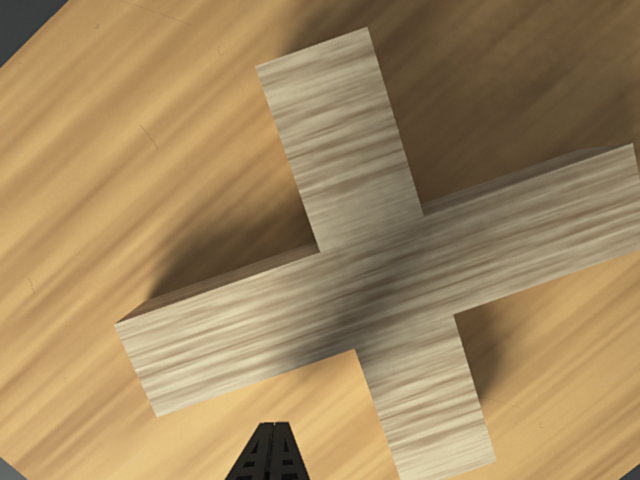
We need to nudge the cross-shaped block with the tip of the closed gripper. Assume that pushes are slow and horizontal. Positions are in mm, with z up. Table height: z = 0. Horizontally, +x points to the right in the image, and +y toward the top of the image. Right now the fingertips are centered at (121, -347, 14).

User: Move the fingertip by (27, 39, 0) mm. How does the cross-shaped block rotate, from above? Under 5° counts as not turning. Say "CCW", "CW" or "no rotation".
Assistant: no rotation

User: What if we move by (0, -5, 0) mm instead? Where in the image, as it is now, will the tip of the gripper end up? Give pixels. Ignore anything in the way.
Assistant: (275, 451)

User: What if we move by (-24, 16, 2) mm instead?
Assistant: (188, 392)

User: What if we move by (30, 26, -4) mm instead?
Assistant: (371, 347)

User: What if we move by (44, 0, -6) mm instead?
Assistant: (411, 418)
